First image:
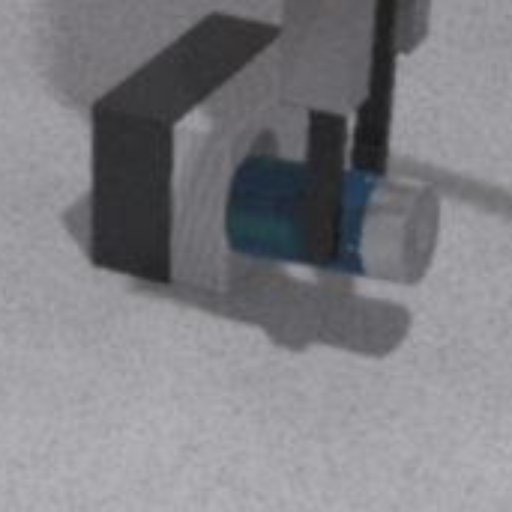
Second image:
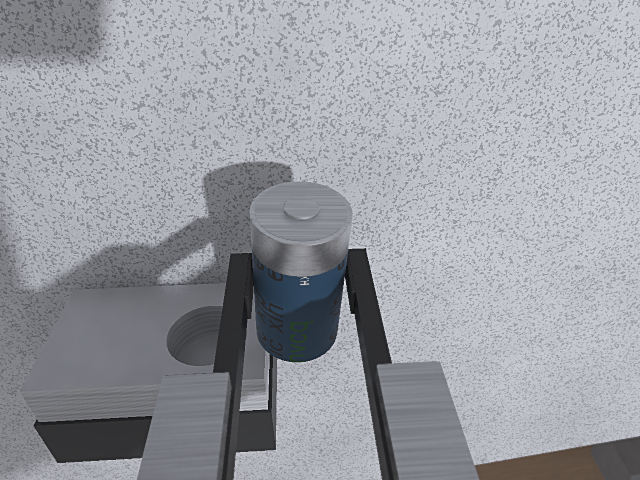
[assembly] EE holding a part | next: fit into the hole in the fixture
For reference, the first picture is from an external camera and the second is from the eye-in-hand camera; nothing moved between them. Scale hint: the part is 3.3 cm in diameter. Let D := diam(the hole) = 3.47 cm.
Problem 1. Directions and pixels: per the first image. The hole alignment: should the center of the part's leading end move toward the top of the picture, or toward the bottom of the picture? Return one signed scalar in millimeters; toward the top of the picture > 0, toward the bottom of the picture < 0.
+9.4
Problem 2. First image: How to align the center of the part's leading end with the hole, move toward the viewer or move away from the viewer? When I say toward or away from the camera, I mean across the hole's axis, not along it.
Away
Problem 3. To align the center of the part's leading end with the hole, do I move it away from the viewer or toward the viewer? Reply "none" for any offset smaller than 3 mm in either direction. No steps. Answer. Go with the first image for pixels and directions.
Away
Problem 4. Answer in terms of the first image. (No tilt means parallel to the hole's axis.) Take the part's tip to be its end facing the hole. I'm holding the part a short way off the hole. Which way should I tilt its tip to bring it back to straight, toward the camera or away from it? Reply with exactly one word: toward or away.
toward
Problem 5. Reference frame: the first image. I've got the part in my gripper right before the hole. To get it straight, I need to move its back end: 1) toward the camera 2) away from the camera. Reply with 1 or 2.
2
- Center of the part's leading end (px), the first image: (246, 204)
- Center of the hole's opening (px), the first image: (258, 177)
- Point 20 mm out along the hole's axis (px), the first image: (313, 190)
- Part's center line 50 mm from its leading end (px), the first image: (389, 228)
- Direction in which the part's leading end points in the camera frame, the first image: [-0.92, -0.19, 0.33]
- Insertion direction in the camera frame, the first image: [-0.94, -0.24, 0.24]
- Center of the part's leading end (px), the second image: (297, 328)
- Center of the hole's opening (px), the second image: (207, 333)
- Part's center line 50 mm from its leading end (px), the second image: (300, 235)
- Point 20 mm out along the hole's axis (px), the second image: (200, 300)
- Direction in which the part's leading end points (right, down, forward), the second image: [-0.06, 0.75, 0.66]
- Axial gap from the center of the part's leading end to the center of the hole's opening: 12.0 mm
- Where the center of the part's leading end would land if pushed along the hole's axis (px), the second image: (298, 347)
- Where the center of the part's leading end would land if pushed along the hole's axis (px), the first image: (212, 195)
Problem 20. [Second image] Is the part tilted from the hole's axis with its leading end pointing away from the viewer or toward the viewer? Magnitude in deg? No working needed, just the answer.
Away, 6°
